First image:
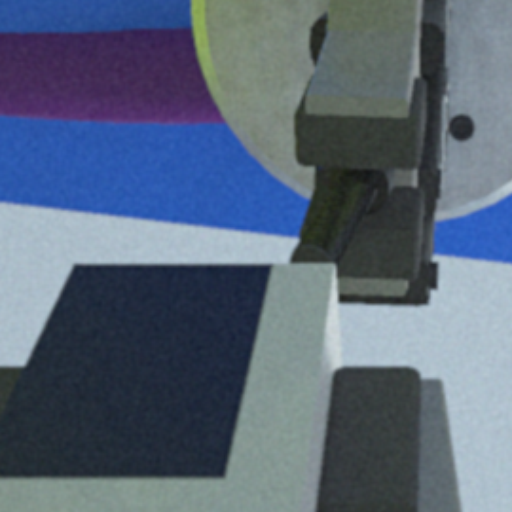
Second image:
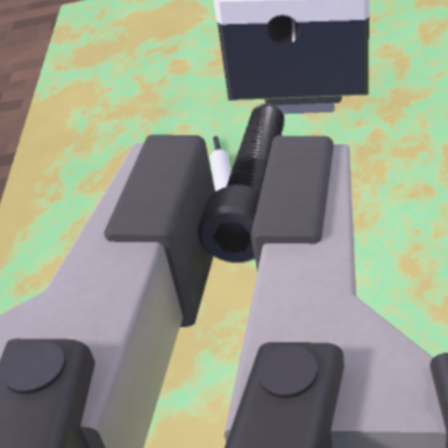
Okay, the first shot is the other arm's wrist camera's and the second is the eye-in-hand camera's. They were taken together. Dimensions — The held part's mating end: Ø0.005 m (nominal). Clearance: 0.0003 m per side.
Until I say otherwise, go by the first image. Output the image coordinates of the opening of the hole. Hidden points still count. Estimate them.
(274, 399)
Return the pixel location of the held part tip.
(310, 266)
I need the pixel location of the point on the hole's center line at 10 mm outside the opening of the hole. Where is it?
(286, 334)
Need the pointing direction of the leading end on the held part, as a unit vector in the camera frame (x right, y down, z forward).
[-0.16, 0.55, -0.82]
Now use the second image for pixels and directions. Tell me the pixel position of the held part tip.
(267, 118)
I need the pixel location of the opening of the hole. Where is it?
(282, 29)
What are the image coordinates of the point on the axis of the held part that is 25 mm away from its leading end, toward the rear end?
(237, 222)
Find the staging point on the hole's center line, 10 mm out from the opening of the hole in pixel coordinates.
(282, 62)
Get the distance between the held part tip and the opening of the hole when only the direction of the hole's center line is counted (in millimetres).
25.3 mm
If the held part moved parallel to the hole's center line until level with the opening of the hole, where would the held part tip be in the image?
(271, 26)
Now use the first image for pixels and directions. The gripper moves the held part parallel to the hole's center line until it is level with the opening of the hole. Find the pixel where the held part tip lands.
(284, 416)
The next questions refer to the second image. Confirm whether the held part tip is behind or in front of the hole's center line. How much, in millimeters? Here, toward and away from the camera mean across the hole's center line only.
In front, 0.5 mm
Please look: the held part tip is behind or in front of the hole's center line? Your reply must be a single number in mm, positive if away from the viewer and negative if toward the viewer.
-0.5
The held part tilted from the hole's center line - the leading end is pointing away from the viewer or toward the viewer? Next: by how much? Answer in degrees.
Away, 8.4 degrees
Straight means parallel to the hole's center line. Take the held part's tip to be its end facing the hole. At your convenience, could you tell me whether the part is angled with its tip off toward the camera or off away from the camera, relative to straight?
Away
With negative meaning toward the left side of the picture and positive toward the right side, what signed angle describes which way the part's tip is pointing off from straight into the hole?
+6.8°
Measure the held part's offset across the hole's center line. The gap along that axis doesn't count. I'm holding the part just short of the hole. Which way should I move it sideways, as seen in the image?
Right.
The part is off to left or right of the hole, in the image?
Left
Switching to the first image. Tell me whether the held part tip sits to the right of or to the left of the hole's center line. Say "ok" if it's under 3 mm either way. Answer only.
ok
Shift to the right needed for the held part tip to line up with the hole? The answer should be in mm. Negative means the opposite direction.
-1.1
